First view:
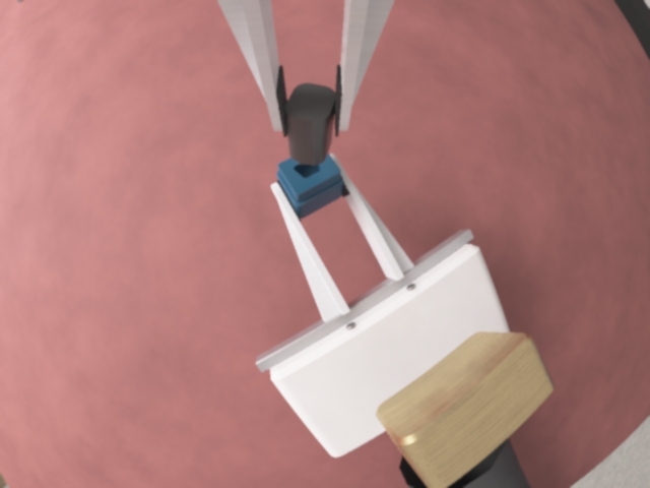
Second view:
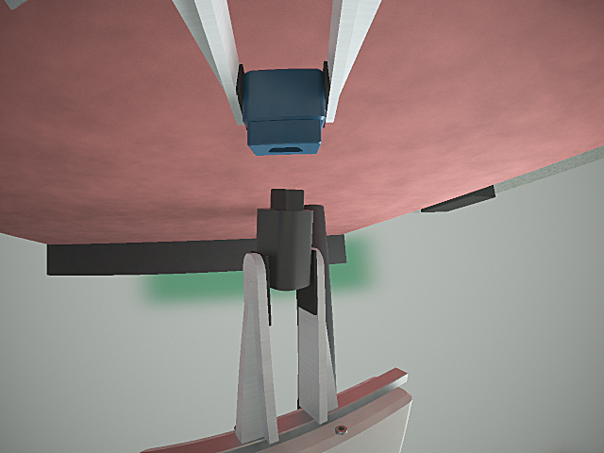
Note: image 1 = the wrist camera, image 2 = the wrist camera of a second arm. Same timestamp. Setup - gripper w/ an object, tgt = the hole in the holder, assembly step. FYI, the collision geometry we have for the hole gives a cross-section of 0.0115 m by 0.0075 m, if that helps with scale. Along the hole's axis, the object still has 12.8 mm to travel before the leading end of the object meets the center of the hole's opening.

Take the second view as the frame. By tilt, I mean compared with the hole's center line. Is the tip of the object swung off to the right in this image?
Yes.

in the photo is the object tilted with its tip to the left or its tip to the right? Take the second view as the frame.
right

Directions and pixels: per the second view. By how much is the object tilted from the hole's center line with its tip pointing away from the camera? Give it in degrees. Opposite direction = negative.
-2

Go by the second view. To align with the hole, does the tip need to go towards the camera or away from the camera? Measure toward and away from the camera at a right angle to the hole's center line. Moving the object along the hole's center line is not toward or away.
away

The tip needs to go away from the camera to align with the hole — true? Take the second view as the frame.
yes

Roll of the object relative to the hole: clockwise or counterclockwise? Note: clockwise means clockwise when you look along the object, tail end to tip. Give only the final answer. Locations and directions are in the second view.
counterclockwise
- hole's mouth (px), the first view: [308, 167]
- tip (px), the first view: [310, 155]
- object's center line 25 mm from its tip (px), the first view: [310, 110]
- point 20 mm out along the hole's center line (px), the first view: [306, 140]
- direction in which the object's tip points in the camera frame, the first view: [-0.04, 0.33, 0.94]
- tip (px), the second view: [285, 189]
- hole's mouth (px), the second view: [285, 149]
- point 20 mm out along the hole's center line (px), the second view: [286, 212]
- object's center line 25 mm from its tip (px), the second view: [282, 269]
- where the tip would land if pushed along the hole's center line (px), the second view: [284, 148]
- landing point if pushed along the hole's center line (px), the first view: [311, 171]

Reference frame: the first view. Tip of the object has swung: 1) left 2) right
1

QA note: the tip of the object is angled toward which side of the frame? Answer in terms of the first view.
Left

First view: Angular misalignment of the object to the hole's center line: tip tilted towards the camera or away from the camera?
towards
